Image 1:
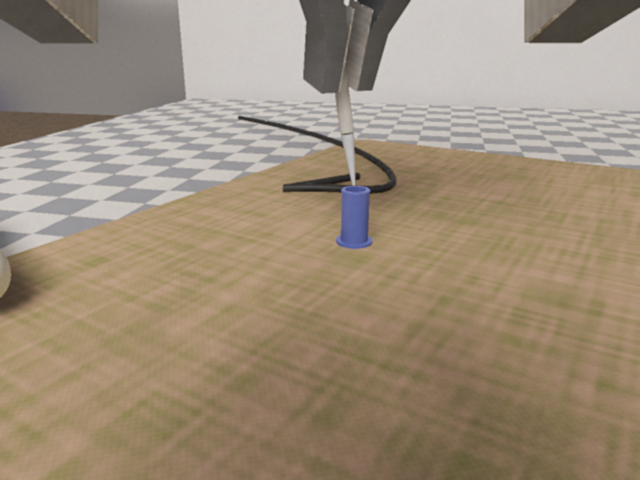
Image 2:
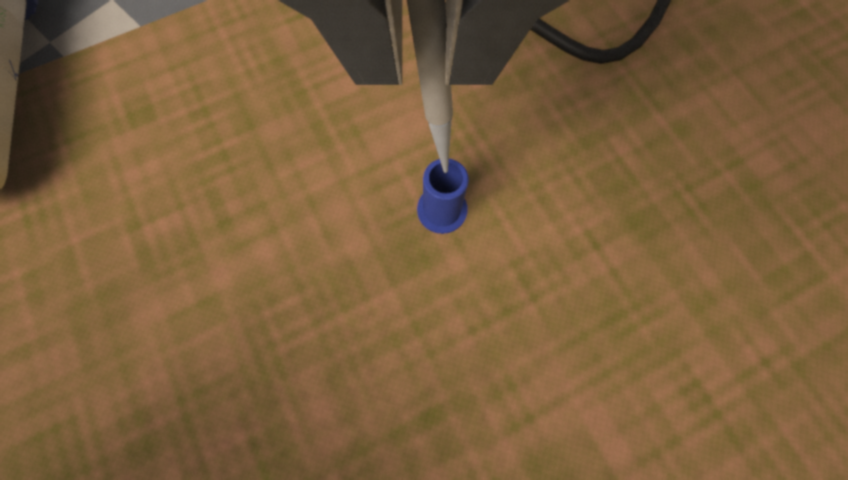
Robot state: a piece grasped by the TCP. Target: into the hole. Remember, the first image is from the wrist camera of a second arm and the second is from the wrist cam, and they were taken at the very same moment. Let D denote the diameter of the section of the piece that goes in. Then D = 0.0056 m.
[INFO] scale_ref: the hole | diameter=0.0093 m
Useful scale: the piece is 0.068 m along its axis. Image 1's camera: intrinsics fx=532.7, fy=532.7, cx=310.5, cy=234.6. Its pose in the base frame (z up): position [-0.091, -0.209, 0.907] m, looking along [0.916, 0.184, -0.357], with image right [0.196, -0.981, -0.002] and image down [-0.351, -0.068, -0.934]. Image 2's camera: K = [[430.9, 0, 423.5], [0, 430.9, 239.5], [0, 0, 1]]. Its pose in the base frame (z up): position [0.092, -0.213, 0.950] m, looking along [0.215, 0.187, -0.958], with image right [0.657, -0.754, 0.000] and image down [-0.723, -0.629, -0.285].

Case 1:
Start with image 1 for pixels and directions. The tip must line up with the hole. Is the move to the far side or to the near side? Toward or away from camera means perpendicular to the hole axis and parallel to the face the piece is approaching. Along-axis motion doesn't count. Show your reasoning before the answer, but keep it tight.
Image 1: tip at [353, 185], hole at [355, 189]
Image 2: tip at [445, 170], hole at [445, 177]
Let g be the gap along the axis, d the offset away from image 1's camera, and s the offset to the right in image 1
s ≈ -0.9 mm
In image 1 it looks 1.8 mm out along the axis: 0.96 g + 0.28 d = 1.8
In image 2 it looks 1.9 mm out along the axis: 0.42 g + 0.8 d - 0.42 s = 1.9
Solving: g = 1.6 mm, d = 1.1 mm
Answer: Near side

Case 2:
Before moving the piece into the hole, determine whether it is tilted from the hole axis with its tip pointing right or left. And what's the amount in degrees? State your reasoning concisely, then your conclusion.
Tip at [353, 185]
30 mm back along its center line: [345, 116]
If it were straight, that would be at [355, 116]
The difference has a component of 10.7 px left
At about 2.39 px/mm, that's 10.7 / 2.39 = 4.5 mm
Its top leans asin(4.5 / 30) = 9° that way, so its tip points right
Answer: 9 degrees right

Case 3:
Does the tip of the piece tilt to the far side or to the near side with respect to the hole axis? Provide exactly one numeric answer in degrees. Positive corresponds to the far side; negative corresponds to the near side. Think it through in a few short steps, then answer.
If it were straight, the piece would be seen about 74° from end-on
It's seen about 76° from end-on
Its top leans 76 - 74 = 2° to the far side, so its tip points to the near side
Answer: -2
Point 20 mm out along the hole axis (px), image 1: [357, 144]
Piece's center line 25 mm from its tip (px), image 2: [438, 109]
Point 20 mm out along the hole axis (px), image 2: [450, 140]
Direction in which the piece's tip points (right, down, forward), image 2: [0.11, 0.38, 0.92]
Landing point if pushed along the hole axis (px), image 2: [445, 173]
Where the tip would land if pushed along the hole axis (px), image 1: [353, 188]

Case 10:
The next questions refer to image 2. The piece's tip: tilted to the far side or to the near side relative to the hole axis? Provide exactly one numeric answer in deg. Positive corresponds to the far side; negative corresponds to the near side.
-5

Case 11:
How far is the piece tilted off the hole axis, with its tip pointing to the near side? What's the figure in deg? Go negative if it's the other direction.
5
